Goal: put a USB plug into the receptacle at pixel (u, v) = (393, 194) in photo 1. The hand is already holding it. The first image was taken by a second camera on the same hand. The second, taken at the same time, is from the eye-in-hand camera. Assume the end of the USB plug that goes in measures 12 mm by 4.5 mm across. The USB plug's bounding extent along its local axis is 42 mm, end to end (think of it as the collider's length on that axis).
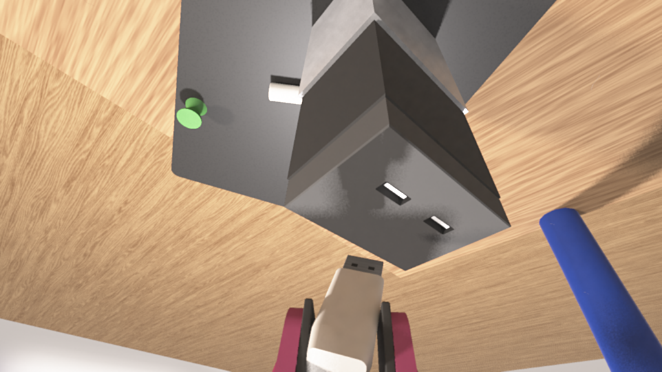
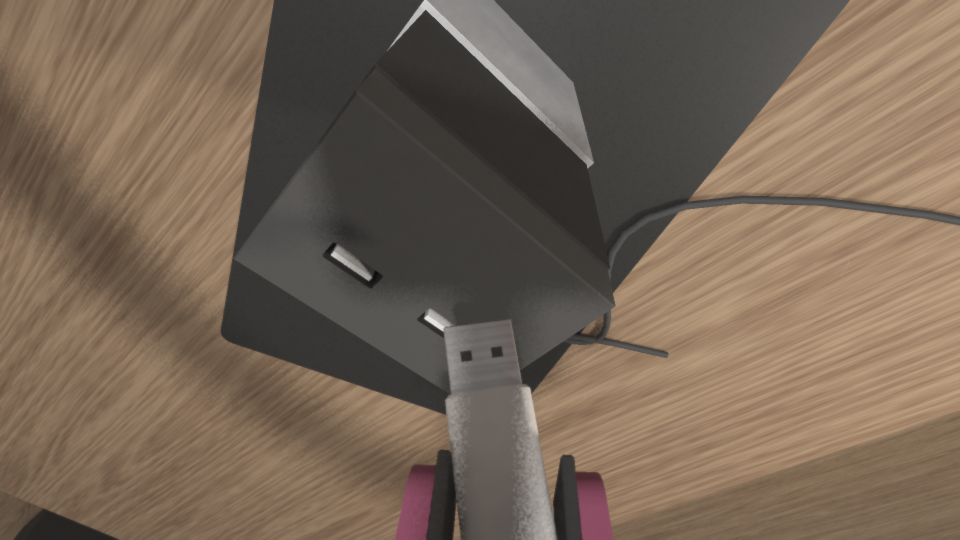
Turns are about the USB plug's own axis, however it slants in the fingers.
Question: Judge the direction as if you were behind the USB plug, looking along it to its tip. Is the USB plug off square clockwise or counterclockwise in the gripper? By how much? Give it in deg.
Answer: clockwise, 4°

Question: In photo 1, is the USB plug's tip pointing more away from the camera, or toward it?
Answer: away

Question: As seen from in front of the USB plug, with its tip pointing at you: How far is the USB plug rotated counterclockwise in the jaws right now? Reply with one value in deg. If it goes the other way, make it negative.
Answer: 4
